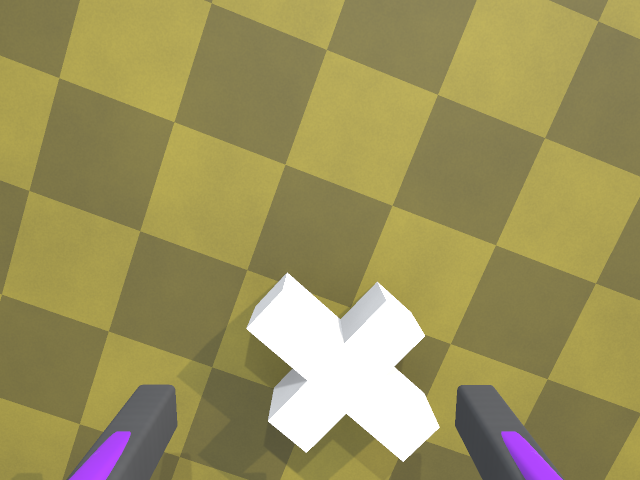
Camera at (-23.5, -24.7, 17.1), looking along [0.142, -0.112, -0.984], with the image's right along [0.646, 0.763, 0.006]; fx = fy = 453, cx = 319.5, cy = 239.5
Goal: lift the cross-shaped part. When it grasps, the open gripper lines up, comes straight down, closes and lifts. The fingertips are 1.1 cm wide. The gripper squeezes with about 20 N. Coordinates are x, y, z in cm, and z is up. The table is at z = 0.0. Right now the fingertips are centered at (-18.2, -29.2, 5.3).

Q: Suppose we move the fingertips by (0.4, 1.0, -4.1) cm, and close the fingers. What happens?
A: It's held firmly, and lifts cleanly.
